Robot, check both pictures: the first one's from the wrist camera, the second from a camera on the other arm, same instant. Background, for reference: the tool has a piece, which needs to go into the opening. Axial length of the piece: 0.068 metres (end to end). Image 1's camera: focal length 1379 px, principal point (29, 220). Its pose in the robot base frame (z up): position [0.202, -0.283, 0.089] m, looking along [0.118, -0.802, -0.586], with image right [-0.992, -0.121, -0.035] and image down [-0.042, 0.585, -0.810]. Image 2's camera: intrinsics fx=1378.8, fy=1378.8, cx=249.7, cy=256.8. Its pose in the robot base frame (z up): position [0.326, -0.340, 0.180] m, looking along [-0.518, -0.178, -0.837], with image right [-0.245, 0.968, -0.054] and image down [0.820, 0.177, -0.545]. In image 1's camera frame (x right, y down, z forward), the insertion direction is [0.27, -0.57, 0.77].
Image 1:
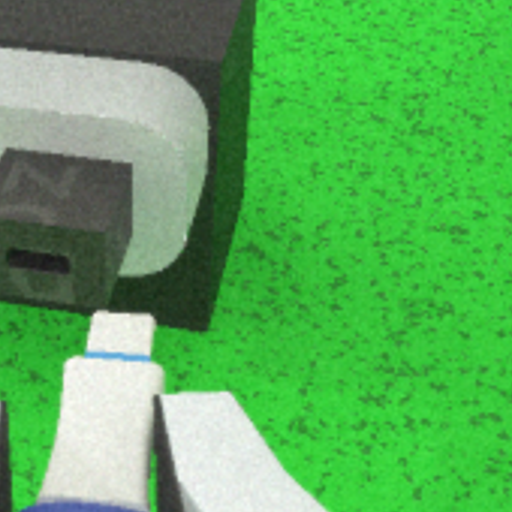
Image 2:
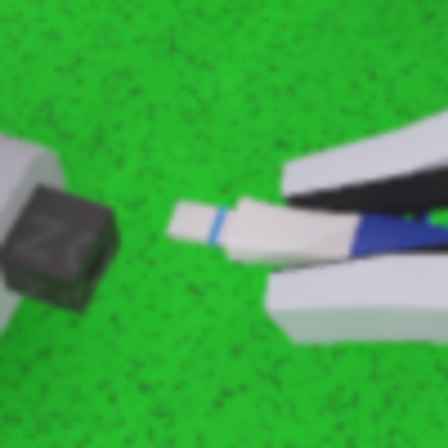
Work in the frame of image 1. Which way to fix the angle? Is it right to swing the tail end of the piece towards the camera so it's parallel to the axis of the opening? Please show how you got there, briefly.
If it were straight, the piece would be seen about 42° from end-on
It's seen about 35° from end-on
Its tail end leans 42 - 35 = 7° towards the camera, so its tip points away from the camera
Answer: No
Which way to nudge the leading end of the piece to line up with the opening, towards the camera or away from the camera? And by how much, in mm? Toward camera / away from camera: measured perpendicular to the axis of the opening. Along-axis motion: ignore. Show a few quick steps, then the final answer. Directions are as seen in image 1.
Image 1: tip at (123, 320), opening at (38, 262)
Image 2: tip at (174, 220), opening at (97, 262)
Let g be the gap along the axis, d the offset away from image 1's camera, and s the offset to the right in image 1
s ≈ 10.7 mm
In image 1 it looks 1.9 mm out along the axis: 0.65 g + 0.76 d - 0.04 s = 1.9
In image 2 it looks 9.5 mm out along the axis: 0.94 g + 0.25 d + 0.25 s = 9.5
Solving: g = 8.3 mm, d = -4.1 mm
Answer: Away, 4.1 mm
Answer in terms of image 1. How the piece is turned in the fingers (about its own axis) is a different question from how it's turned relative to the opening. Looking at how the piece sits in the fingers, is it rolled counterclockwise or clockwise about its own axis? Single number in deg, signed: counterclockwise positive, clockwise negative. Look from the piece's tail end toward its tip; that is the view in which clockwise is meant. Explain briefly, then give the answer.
Across its tip, its midline runs from (92, 318) to (154, 322)
Square in the fingers, that would run from (92, 319) to (154, 321)
So it's rolled about 2° clockwise
Answer: -2
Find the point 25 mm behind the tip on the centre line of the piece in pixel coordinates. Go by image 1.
(98, 484)
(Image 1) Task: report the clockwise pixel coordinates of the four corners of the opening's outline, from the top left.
(7, 248), (69, 257), (70, 275), (8, 266)
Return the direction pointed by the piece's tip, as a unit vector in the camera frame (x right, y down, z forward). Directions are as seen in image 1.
[0.15, -0.51, 0.85]
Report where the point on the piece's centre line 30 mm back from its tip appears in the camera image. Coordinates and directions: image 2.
(354, 247)
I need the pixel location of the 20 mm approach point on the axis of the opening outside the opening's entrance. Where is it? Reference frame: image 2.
(212, 300)
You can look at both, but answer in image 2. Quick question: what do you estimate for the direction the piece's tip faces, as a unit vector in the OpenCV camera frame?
[-0.95, -0.15, 0.26]
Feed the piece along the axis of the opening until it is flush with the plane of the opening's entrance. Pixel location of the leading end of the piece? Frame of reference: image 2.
(127, 205)
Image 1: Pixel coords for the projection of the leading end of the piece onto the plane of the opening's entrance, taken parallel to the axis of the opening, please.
(140, 271)
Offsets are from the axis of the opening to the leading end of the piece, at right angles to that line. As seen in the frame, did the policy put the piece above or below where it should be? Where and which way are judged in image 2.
Above
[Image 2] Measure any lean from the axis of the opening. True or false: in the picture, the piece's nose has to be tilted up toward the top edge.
True
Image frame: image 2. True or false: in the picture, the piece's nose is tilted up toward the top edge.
False
